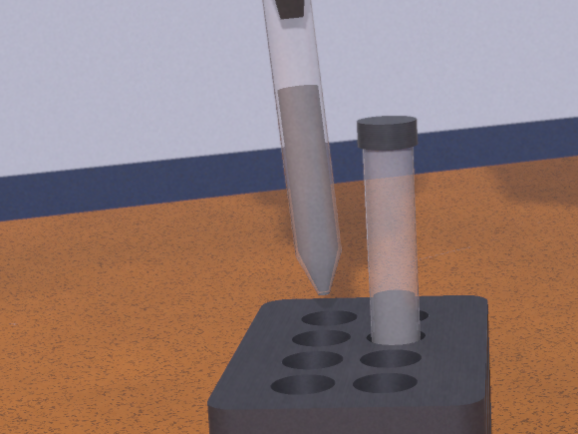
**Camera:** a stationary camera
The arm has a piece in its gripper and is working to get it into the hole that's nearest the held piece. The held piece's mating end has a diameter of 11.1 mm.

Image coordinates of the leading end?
(323, 293)
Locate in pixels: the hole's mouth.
(329, 318)
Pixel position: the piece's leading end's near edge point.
(323, 295)
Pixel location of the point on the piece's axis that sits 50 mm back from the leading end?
(297, 84)
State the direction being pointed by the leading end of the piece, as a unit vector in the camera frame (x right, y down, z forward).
[0.11, 0.97, 0.19]
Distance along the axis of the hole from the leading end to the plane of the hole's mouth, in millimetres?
6.1 mm
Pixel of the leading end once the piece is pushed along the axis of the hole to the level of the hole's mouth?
(325, 318)
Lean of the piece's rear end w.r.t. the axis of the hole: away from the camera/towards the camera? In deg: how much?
Away, 1 degree
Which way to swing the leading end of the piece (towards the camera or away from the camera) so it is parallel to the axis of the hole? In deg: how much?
Away, 1 degree
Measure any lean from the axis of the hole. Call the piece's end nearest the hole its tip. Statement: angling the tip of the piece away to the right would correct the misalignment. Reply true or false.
false
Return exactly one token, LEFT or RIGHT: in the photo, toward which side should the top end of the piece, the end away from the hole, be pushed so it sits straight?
RIGHT
